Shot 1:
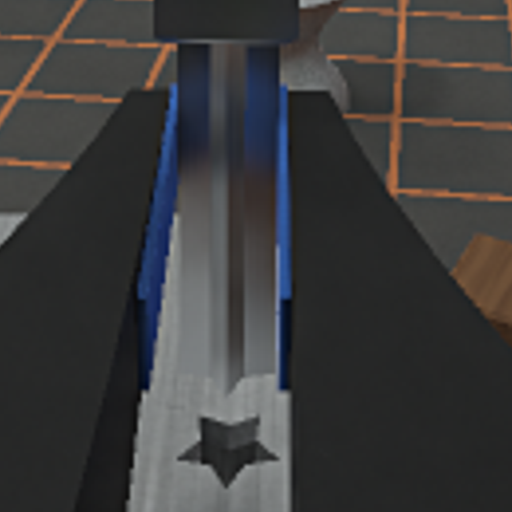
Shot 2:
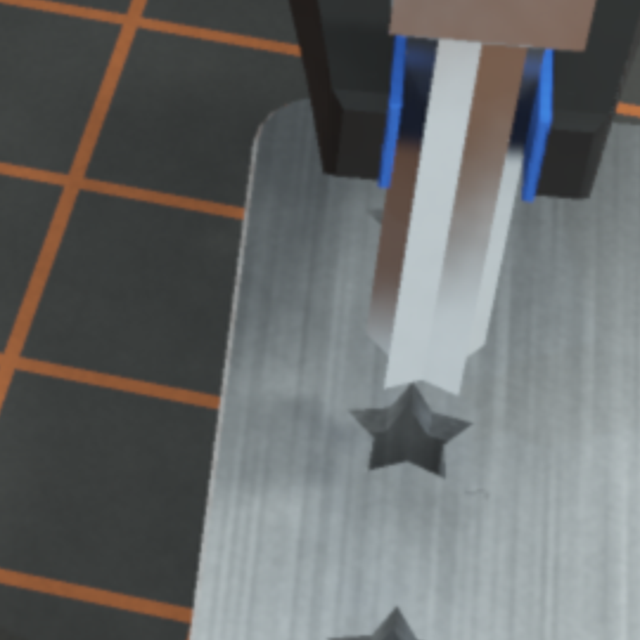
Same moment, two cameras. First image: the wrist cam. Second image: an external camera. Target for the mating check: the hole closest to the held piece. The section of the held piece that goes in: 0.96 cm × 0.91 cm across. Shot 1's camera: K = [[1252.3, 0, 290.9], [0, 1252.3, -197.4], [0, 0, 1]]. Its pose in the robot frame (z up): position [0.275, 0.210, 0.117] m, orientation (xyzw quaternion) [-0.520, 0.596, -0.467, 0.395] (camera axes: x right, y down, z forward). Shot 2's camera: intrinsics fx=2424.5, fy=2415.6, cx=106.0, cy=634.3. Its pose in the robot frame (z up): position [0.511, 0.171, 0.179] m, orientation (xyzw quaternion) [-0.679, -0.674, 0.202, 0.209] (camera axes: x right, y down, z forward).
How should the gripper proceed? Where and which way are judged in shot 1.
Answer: It's lined up and straight, so slide it straight in.
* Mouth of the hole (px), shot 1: (228, 446)
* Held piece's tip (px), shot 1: (227, 362)
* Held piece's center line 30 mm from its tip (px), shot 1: (228, 94)
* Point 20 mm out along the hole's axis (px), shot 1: (228, 278)
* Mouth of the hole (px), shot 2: (409, 432)
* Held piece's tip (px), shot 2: (423, 353)
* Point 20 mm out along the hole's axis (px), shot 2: (437, 270)
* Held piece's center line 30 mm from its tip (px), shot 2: (472, 75)
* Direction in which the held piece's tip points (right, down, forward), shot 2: [-0.01, 0.56, 0.83]
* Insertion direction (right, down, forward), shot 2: [-0.01, 0.56, 0.83]
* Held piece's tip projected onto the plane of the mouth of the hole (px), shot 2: (409, 432)
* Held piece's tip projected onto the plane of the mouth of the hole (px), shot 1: (227, 446)
